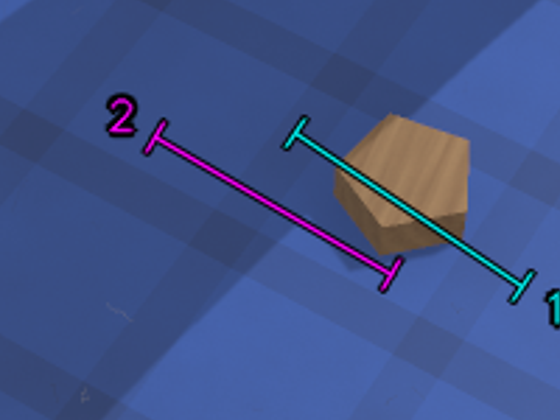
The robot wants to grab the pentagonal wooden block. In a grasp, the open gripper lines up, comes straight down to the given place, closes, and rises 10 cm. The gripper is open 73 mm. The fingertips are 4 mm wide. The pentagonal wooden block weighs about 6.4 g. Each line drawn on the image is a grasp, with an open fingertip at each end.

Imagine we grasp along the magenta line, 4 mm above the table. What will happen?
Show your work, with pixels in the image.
Open fingertips: (155, 137) and (391, 274)
Way in: clear.
Between the pads: nothing. They close 3 mm to the side of it.
Answer: The fingers miss it, and close on air.
